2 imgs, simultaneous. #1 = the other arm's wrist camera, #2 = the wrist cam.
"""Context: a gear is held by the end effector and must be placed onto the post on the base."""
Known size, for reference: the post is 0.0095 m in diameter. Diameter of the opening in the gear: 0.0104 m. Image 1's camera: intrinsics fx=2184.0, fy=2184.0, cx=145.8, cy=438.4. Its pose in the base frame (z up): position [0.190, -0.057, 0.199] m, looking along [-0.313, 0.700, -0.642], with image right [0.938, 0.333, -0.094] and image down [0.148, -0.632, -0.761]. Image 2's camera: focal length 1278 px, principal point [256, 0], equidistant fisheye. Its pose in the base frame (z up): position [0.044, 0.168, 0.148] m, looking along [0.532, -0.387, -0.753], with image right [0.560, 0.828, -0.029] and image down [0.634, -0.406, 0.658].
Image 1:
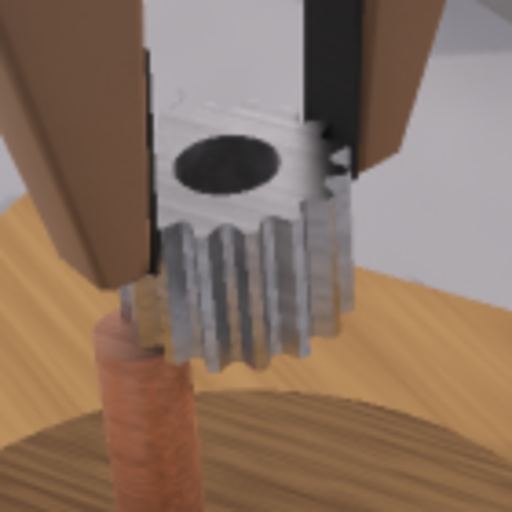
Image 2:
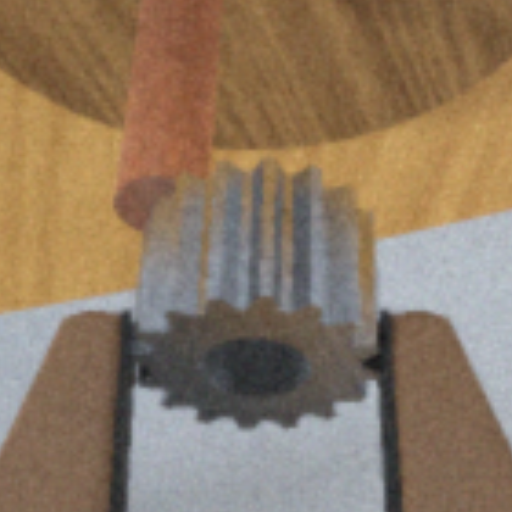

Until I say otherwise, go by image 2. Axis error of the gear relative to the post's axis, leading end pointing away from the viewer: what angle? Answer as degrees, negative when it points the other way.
0
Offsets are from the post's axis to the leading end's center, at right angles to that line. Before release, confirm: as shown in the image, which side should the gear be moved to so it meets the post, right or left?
Left
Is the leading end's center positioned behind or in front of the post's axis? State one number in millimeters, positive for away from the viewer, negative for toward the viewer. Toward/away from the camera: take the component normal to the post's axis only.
2.6
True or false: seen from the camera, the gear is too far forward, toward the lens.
False
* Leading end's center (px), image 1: [238, 300]
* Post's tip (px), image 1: [139, 332]
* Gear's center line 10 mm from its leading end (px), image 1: [231, 218]
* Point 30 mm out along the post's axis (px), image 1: [108, 71]
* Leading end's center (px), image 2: [259, 234]
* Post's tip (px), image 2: [160, 207]
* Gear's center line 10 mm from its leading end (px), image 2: [257, 314]
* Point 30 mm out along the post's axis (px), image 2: [134, 471]
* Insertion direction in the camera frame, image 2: [0.03, -0.66, 0.75]
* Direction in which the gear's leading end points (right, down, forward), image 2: [0.03, -0.66, 0.75]
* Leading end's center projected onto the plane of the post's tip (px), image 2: [260, 229]
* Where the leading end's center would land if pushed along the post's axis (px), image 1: [238, 304]
